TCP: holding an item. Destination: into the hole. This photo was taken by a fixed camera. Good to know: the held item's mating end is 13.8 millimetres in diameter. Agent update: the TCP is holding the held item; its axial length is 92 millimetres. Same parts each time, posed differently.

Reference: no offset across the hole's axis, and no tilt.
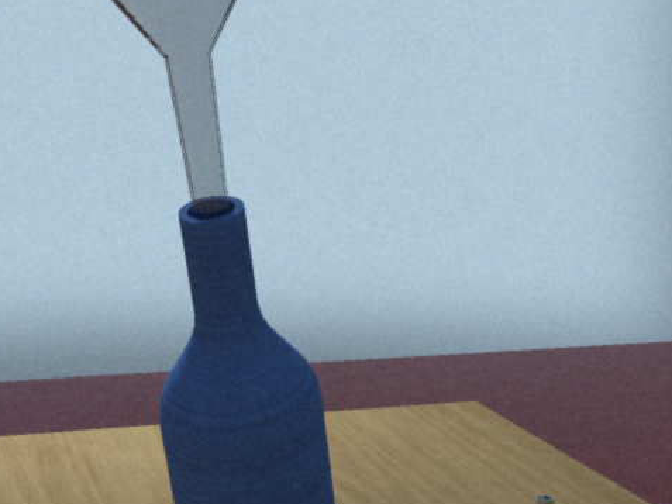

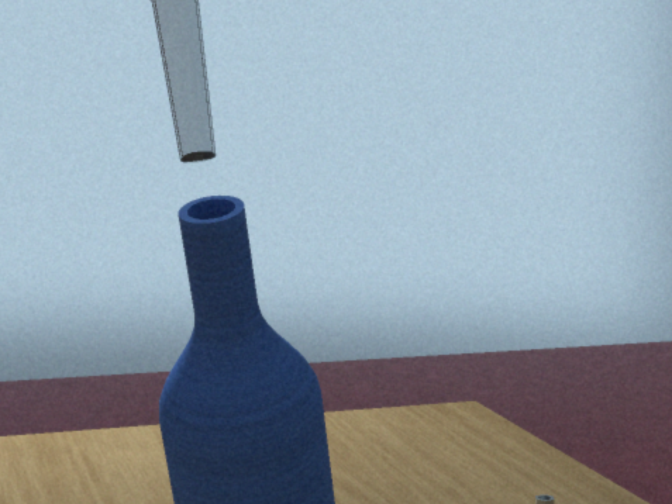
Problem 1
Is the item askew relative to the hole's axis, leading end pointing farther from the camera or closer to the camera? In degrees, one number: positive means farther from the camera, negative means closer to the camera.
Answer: -7
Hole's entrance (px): (211, 209)
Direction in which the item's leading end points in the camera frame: [0.09, 0.96, 0.28]

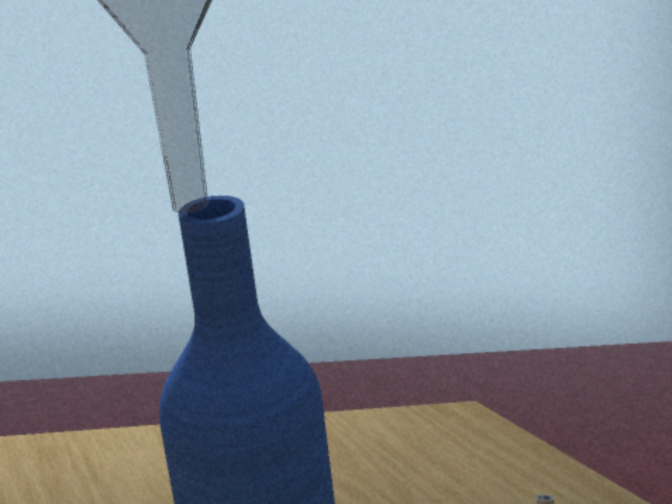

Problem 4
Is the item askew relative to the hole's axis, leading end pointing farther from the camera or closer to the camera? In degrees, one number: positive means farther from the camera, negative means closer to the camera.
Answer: -7
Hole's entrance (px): (211, 209)
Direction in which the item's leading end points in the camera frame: [0.09, 0.95, 0.28]

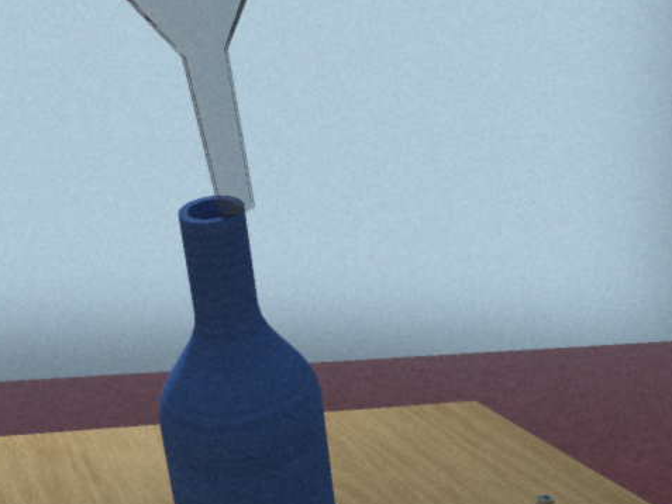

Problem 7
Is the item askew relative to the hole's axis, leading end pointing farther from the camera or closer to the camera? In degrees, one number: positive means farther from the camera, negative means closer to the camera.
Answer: -9
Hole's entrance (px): (211, 209)
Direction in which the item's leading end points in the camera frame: [0.16, 0.95, 0.27]

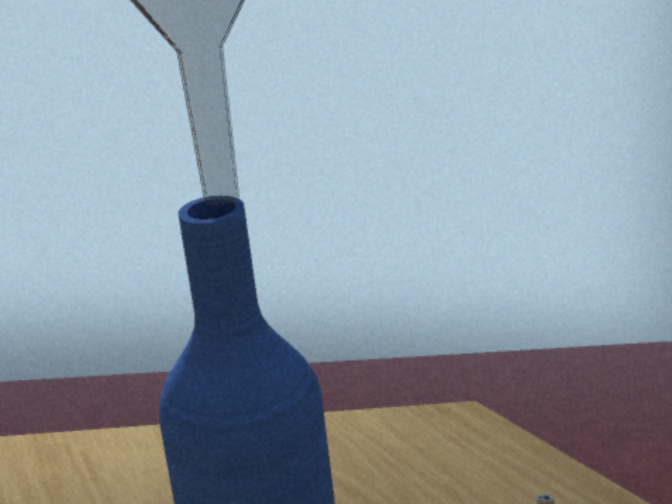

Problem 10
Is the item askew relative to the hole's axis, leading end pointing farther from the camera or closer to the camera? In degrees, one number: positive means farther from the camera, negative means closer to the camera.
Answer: 0
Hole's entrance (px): (211, 209)
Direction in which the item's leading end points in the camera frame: [0.07, 0.91, 0.40]
